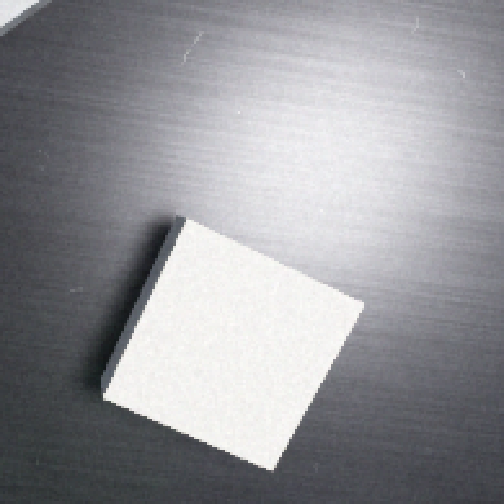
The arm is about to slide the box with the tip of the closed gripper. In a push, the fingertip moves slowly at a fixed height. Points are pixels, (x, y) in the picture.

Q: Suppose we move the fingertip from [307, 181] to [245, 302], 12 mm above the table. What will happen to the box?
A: It slides along with almost no turn.
